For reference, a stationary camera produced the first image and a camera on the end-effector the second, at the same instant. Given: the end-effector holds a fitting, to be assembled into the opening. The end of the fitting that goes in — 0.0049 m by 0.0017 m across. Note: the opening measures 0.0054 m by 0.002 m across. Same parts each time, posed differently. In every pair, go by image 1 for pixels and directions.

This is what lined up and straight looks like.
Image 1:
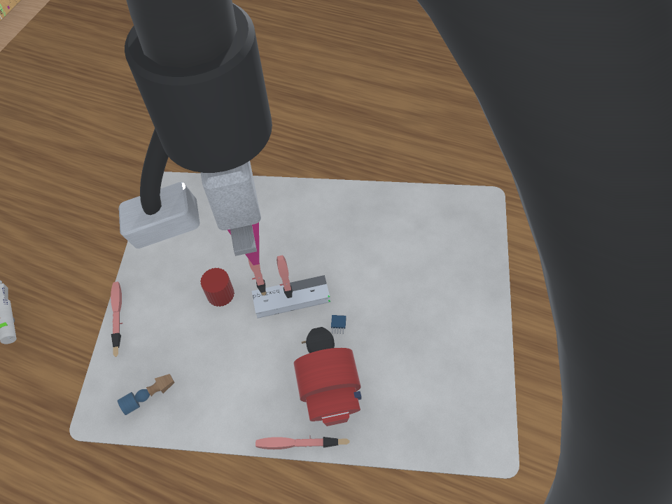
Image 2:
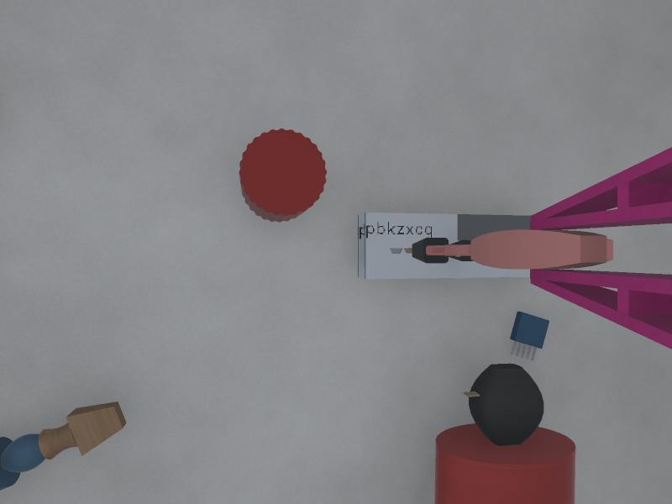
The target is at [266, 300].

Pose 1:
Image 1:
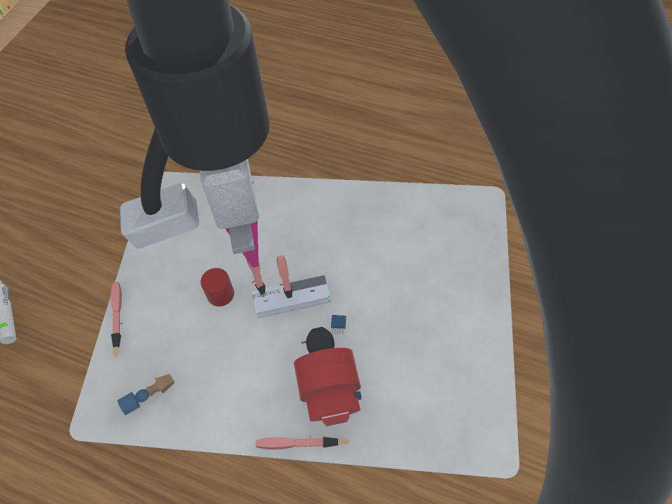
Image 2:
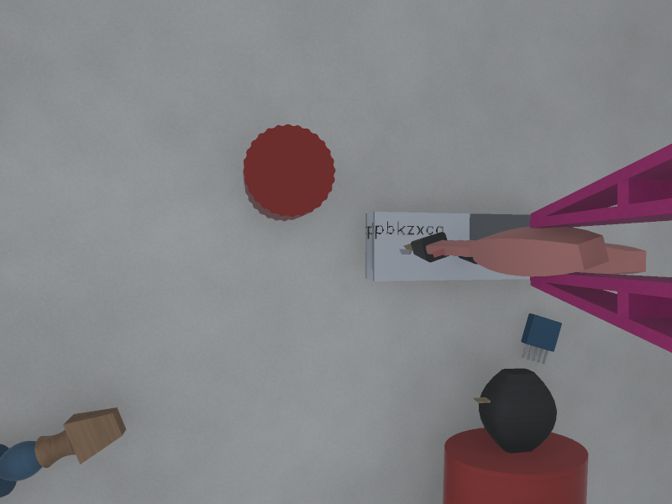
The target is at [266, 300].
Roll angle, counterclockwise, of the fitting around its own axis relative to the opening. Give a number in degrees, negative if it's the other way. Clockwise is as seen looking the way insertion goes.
18

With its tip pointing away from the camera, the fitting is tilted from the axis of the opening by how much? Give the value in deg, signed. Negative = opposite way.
0

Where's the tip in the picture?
[263, 296]

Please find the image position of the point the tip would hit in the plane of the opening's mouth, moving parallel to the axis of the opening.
[264, 299]

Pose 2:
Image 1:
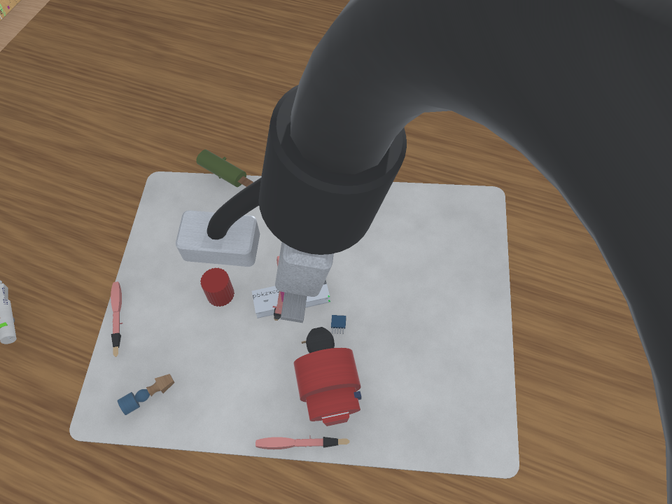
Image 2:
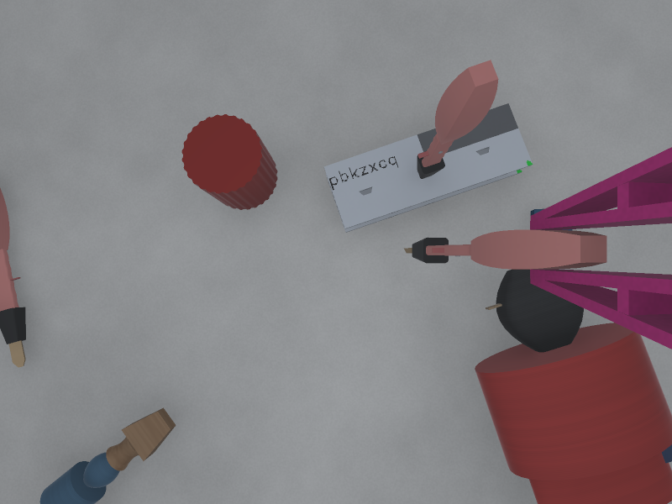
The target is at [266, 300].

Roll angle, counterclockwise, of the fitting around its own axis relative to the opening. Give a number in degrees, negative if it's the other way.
-18

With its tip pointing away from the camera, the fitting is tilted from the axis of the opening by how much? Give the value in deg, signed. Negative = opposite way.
11

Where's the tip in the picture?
[275, 320]

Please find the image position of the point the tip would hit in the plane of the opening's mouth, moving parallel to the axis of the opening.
[276, 323]

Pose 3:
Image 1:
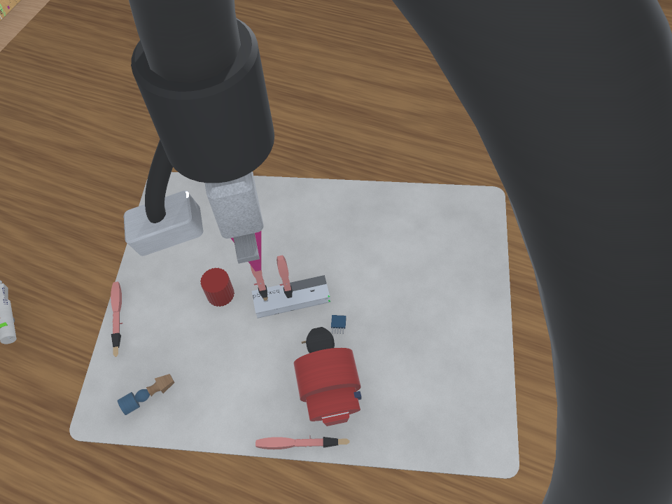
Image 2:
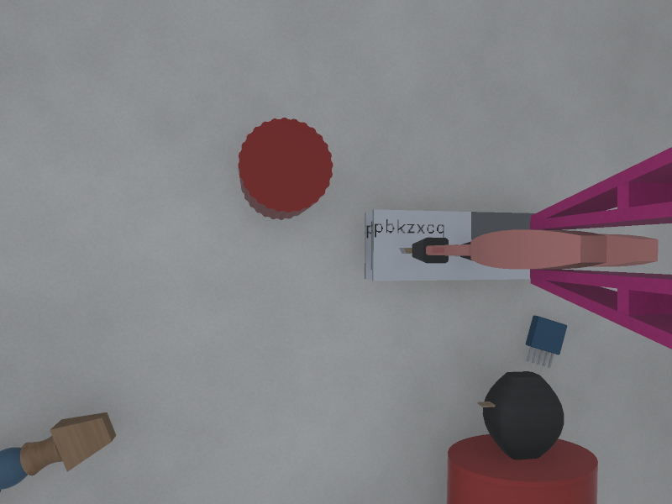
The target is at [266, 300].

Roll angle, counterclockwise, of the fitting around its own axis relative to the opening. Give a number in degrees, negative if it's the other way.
0

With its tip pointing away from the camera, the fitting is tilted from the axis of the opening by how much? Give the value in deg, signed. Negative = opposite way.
0

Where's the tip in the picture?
[265, 300]

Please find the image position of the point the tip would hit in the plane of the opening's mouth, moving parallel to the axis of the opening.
[266, 300]

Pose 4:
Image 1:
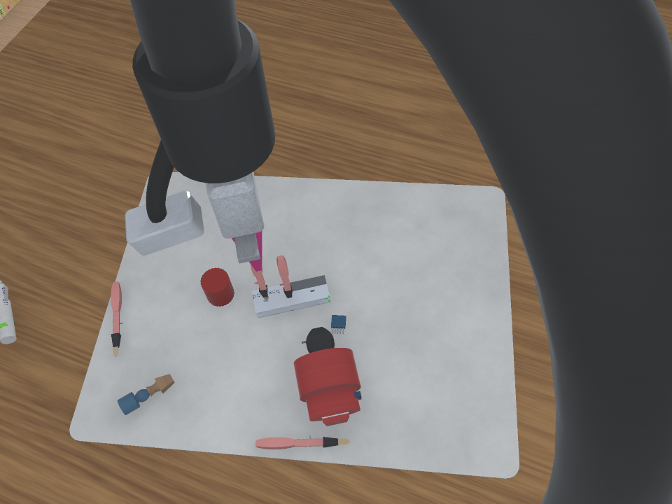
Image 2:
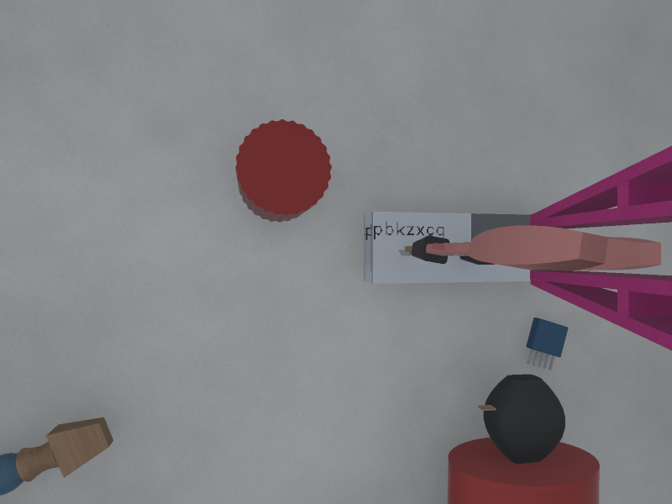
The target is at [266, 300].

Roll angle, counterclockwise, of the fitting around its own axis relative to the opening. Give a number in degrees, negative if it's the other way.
-9

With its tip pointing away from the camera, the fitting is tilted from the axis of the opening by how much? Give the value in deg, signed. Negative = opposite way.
0

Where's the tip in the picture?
[266, 299]

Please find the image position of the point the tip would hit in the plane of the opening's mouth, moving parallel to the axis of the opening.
[266, 299]

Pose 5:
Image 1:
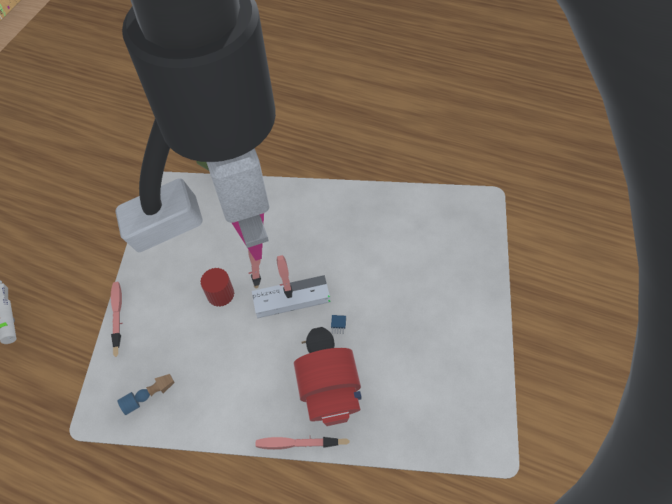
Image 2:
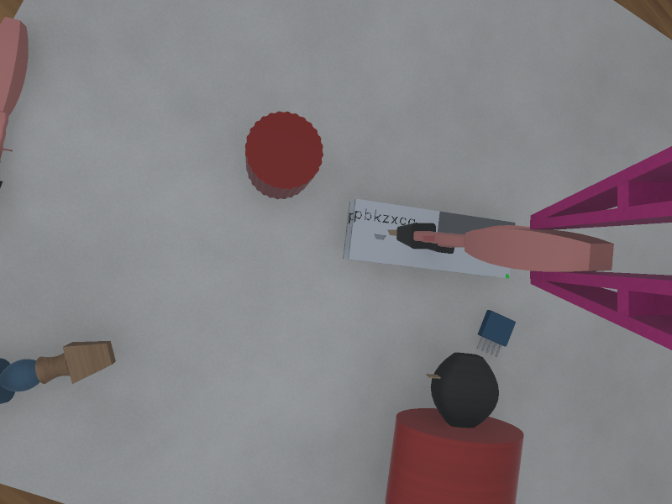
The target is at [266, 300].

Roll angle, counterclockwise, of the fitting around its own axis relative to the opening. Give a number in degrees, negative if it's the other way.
7

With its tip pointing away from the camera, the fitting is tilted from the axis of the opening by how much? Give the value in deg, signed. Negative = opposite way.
5

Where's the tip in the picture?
[256, 288]

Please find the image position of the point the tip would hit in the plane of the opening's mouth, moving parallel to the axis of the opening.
[261, 301]
